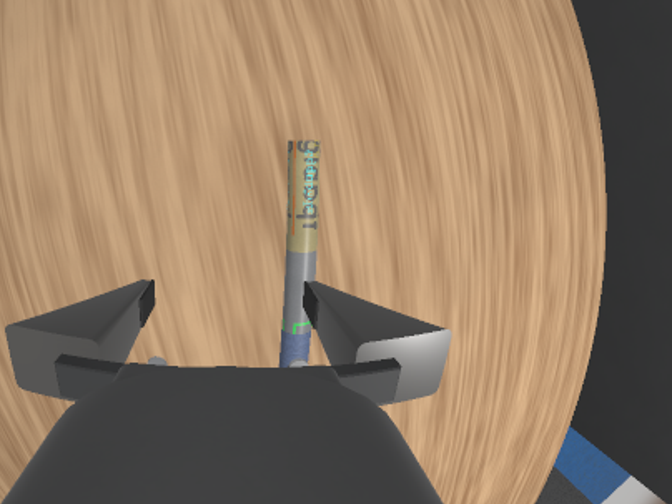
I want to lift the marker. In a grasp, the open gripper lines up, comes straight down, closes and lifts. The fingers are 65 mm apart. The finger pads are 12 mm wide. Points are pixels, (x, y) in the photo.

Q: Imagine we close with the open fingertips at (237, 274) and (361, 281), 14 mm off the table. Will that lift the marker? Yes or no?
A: No
